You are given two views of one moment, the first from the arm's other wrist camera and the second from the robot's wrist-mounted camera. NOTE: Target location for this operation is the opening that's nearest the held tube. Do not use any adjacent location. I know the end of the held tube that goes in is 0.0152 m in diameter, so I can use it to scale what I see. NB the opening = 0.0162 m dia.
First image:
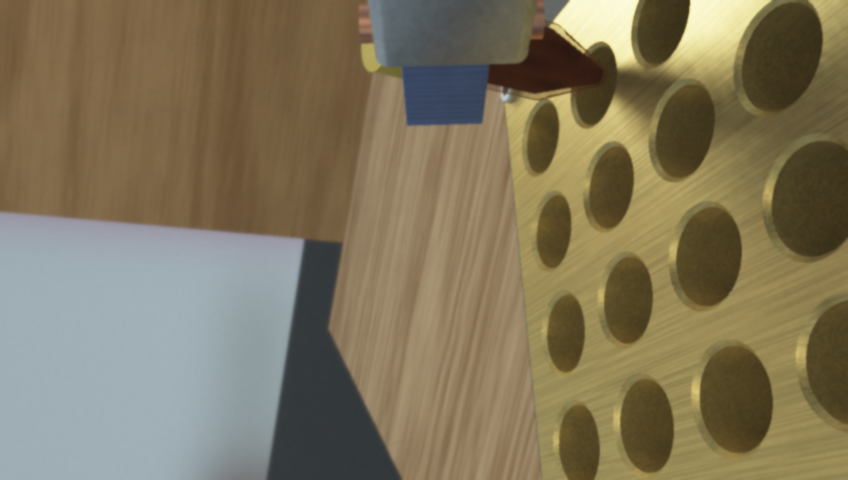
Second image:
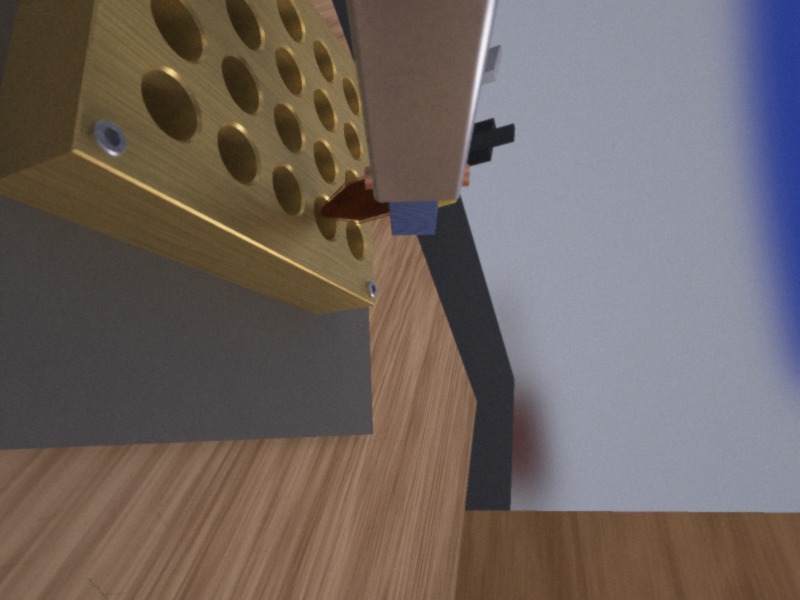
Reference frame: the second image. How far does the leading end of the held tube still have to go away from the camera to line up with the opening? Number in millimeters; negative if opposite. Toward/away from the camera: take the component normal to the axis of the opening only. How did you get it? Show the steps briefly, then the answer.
The second image: tip at (322, 212), opening at (327, 217)
The first image: tip at (601, 76), opening at (592, 85)
Let g be the gap along the axis, d the offset away from the second image's camera, and s the offset downward in the second image
s ≈ -2.2 mm
In the second image it looks -1.2 mm out along the axis: 0.89 g + 0.46 d = -1.2
In the first image it looks -2.1 mm across the axis (down is positive): 0.91 d - 0.41 s = -2.1
Solving: g = 0.4 mm, d = -3.3 mm
Final answer: 3.3

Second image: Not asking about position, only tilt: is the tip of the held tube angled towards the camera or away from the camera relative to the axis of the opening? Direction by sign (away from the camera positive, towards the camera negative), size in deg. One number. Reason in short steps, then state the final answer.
If it were straight, the held tube would be seen about 62° from end-on
It's seen about 58° from end-on
Its back end leans 62 - 58 = 4° towards the camera, so its tip points away from the camera
Final answer: 4

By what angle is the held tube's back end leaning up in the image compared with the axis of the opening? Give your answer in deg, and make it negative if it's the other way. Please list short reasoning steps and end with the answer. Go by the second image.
Tip at (322, 212)
20 mm back along its center line: (370, 197)
If it were straight, that would be at (372, 199)
The difference has a component of 2.5 px up in the image
At about 3.01 px/mm, that's 2.5 / 3.01 = 0.8 mm
Its back end leans asin(0.8 / 20) = 2° that way, so its tip points down in the image
Final answer: 2
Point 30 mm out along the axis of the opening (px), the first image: (457, 62)
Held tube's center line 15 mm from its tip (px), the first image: (538, 60)
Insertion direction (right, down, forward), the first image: [0.94, 0.09, 0.34]
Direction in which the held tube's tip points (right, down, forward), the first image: [0.90, 0.12, 0.42]
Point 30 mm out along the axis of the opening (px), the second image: (403, 199)
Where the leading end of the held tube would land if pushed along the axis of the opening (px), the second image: (321, 212)
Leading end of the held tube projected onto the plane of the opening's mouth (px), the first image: (603, 76)

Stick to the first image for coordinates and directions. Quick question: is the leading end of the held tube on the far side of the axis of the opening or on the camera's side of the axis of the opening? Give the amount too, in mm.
Camera's side, 3.4 mm

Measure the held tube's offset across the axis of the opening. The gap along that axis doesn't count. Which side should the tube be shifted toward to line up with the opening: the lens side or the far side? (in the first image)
the far side

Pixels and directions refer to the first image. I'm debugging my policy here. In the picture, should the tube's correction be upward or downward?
Downward

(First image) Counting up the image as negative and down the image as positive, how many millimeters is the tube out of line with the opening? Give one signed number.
-2.1 mm
